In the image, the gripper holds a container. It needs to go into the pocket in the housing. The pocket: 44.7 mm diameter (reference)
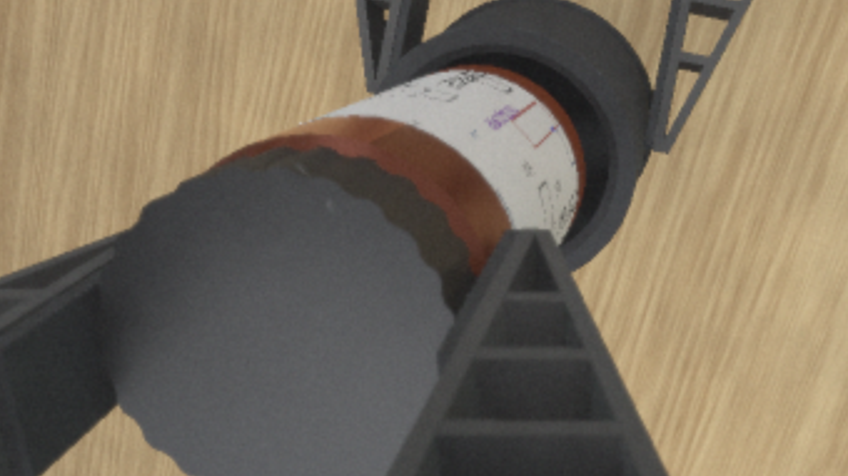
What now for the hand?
Swing the container's back end 4° toward the bottom of the picture, pivoting on its leading end. Move the container 2.6 mm right. Then guide it straight in.
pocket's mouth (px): [499, 162]
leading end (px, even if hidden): [483, 168]
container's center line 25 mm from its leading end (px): [449, 196]
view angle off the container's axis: 18°
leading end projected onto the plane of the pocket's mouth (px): [487, 163]
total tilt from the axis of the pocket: 4°
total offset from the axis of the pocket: 2.6 mm
